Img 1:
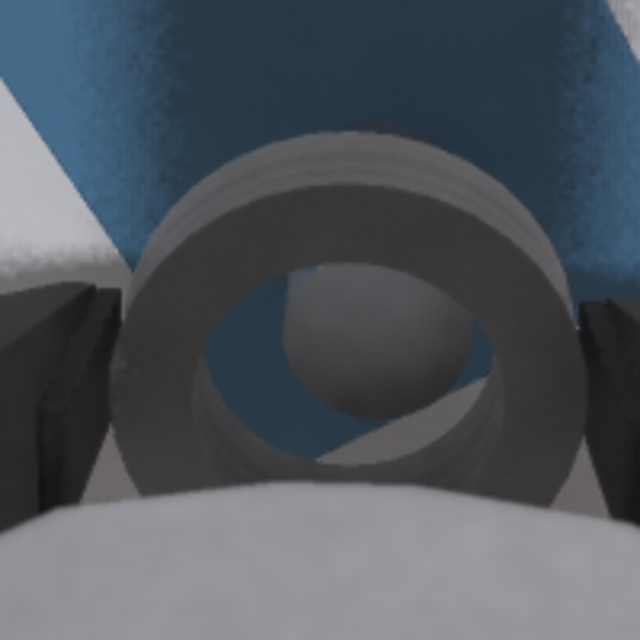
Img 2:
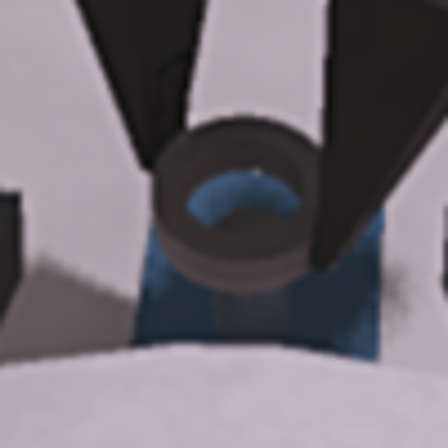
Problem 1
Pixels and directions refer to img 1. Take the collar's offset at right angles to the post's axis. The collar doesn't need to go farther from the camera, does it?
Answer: Yes, it does.
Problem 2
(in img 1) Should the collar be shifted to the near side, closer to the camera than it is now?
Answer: No
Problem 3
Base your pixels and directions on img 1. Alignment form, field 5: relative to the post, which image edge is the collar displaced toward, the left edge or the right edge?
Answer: Left edge
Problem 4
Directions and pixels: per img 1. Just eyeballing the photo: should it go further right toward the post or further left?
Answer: It should go further right.
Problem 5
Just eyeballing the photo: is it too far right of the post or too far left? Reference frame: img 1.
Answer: It's too far left.
